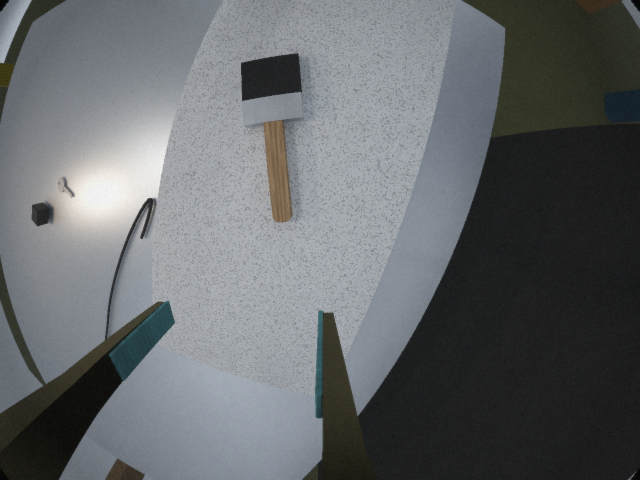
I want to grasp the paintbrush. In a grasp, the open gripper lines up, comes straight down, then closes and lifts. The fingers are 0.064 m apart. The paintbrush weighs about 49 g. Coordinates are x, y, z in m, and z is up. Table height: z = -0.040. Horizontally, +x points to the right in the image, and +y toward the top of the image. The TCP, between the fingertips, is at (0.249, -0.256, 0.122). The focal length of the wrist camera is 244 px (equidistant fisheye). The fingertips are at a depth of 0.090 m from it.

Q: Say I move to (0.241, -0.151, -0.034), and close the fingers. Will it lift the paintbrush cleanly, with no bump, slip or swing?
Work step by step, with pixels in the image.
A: Open fingertips: (248, 127) and (313, 123)
Their height above the table: 0.006 m
Way in: a finger hits the paintbrush at (246, 121).
Answer: No
